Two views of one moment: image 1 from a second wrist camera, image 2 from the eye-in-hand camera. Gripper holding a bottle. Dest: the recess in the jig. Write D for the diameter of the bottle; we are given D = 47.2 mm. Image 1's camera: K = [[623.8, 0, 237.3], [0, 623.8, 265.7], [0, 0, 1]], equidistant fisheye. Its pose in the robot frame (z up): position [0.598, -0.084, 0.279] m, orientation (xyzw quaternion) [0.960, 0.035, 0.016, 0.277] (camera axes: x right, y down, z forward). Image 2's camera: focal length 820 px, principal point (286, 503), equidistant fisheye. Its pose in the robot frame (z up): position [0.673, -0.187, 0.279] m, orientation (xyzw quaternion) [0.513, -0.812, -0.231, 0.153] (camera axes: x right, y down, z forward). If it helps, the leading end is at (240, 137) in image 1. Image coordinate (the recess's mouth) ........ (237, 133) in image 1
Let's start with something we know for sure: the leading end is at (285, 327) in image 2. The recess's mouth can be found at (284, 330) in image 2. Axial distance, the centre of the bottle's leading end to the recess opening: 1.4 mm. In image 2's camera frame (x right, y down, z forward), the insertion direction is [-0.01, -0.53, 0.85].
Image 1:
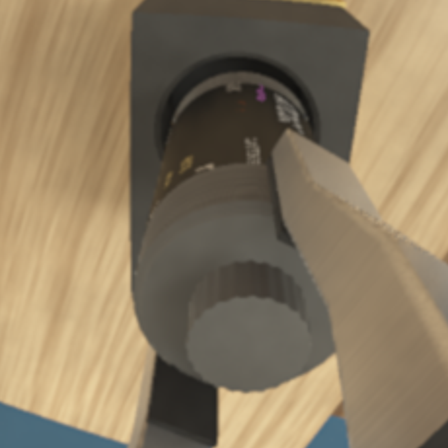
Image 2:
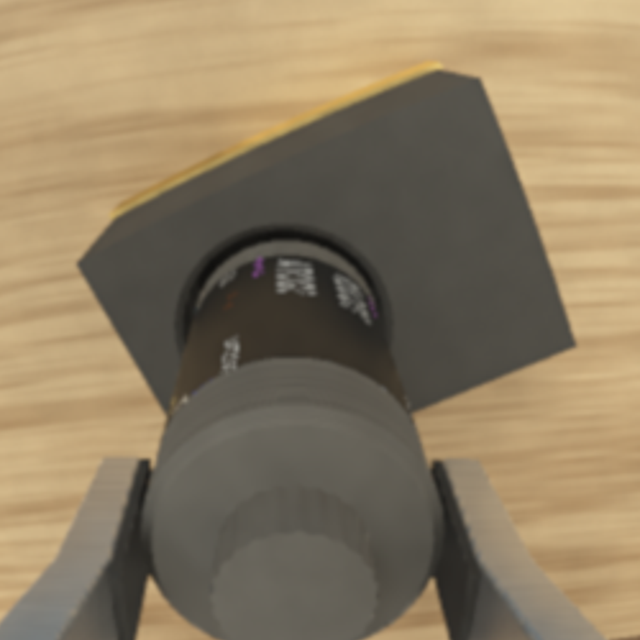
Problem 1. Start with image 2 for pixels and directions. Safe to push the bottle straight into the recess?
Yes. It's lined up and straight, so push it straight in.
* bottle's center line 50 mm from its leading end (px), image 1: (243, 202)
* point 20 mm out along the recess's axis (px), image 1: (238, 154)
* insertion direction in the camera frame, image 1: [-0.01, -0.53, 0.85]
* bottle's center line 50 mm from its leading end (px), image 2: (288, 410)
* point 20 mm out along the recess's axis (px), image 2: (284, 359)
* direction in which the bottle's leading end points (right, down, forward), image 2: [-0.01, -0.53, 0.85]
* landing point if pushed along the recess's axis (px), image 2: (285, 325)
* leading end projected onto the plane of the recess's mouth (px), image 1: (240, 136)
